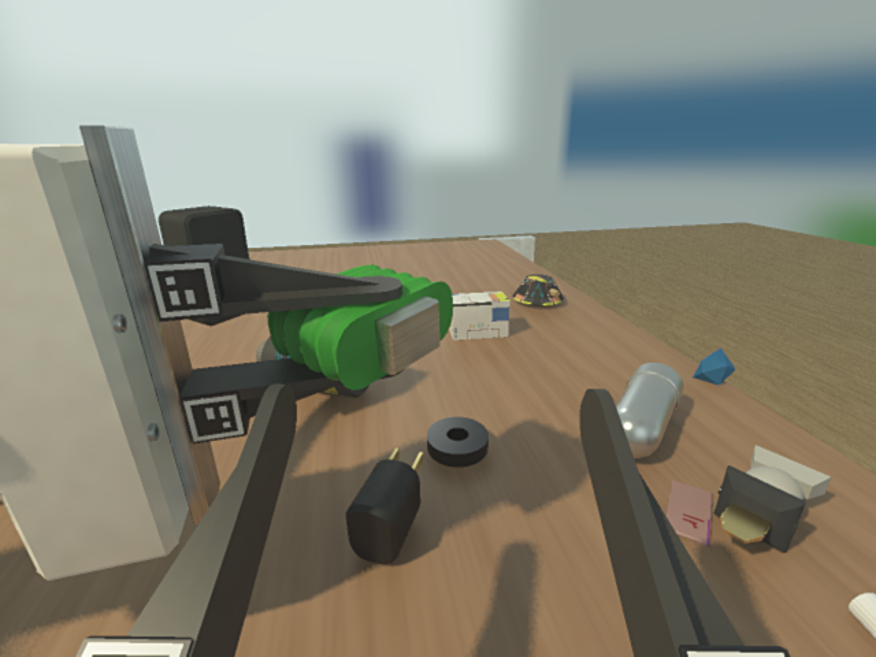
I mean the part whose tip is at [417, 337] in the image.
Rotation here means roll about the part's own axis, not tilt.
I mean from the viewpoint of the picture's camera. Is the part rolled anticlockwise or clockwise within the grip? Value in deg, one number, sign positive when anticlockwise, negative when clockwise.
3
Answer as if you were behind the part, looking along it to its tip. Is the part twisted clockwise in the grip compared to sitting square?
yes
